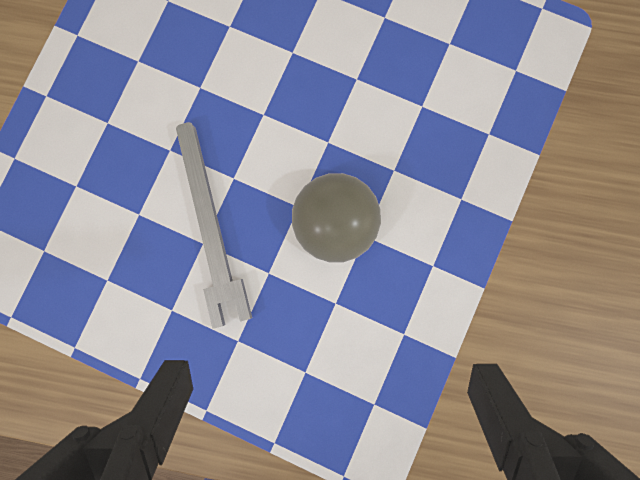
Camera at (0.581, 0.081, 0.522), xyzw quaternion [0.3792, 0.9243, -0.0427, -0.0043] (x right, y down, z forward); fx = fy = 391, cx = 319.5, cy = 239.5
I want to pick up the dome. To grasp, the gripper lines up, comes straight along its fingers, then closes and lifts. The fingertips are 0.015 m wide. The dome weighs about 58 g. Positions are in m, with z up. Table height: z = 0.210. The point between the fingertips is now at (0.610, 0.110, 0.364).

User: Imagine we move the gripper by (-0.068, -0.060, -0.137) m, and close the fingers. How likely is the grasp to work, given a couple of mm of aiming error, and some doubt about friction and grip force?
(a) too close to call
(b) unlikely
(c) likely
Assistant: c

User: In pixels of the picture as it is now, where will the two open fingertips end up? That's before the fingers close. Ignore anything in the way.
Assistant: (265, 207) and (410, 207)

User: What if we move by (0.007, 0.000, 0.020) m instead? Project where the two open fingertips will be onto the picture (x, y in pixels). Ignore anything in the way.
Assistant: (156, 404) and (475, 408)

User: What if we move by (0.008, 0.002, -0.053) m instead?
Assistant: (218, 361) and (426, 363)

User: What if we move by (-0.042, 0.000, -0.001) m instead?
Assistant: (266, 300) and (541, 302)
